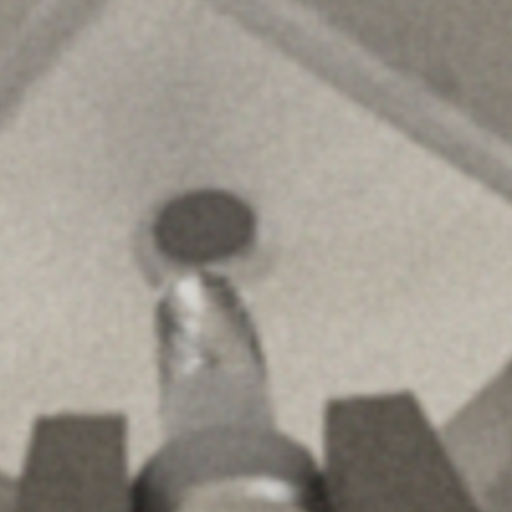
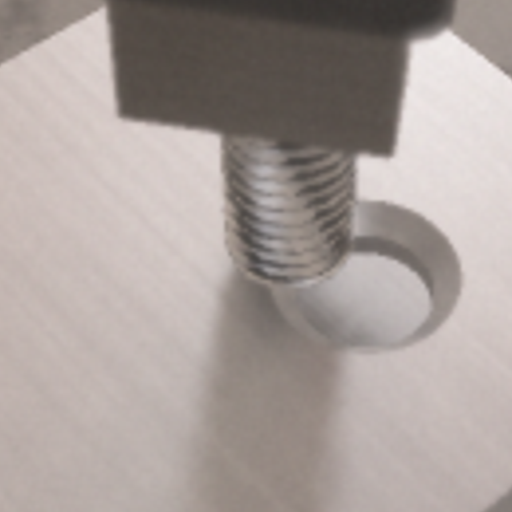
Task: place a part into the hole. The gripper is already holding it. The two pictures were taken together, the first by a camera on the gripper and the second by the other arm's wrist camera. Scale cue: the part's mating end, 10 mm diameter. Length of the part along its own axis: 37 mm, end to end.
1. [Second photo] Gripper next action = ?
Shift the part 5.8 mm to the right and 1.3 mm toward the viewer. Then slide it straight in.
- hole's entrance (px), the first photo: [207, 243]
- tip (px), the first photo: [203, 304]
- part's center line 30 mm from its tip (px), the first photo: [227, 499]
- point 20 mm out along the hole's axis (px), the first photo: [223, 360]
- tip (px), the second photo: [289, 240]
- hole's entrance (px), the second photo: [365, 274]
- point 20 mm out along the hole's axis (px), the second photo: [375, 93]
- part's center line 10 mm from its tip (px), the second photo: [289, 153]
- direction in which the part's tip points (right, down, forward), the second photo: [-0.03, 0.66, 0.75]
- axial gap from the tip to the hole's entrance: 2.2 mm
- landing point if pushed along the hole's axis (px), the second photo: [289, 258]
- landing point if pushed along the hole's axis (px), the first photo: [201, 292]
